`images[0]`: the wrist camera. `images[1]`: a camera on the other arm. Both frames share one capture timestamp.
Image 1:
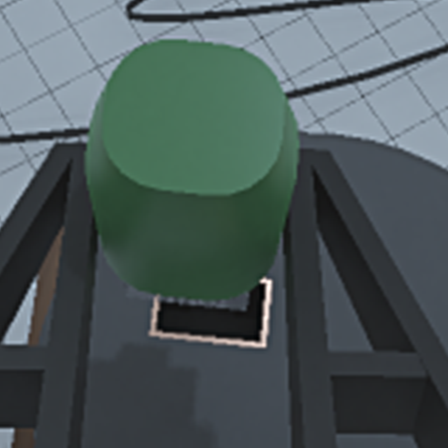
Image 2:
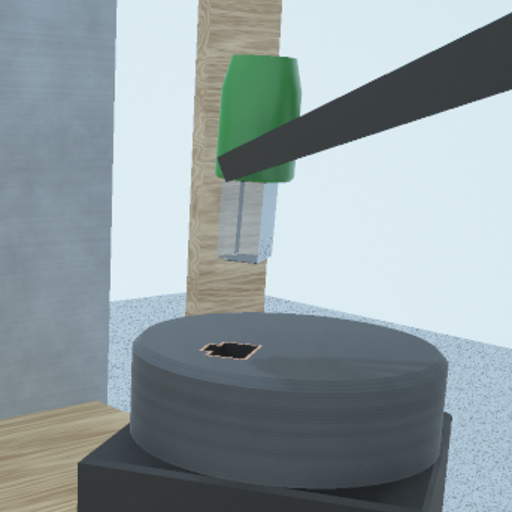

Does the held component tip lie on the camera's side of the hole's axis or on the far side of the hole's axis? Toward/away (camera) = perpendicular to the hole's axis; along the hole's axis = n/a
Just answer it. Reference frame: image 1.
Camera's side

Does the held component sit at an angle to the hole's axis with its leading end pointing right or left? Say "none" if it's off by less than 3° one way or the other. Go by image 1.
none

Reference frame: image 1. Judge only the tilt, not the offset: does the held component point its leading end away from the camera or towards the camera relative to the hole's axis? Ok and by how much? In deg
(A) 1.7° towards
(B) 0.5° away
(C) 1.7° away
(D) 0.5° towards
C

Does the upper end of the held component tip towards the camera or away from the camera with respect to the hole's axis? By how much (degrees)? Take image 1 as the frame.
1.7° towards

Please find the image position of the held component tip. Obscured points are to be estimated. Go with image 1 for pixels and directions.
[190, 272]

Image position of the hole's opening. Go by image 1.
[211, 307]

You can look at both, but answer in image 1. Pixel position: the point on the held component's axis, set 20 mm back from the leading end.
[191, 202]

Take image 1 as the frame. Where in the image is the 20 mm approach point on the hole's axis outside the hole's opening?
[215, 248]

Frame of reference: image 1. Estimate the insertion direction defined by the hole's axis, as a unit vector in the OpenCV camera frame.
[-0.05, 0.29, 0.96]

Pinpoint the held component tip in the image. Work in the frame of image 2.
[247, 258]

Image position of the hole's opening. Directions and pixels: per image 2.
[234, 350]

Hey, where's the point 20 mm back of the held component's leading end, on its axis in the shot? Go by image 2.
[256, 151]

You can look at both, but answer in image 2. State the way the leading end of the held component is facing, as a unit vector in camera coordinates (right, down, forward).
[-0.06, 0.97, 0.24]

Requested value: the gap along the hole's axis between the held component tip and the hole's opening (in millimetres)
19

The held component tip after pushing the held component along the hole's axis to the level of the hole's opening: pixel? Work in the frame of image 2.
[242, 354]

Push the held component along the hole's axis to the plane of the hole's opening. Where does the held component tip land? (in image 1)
[189, 324]
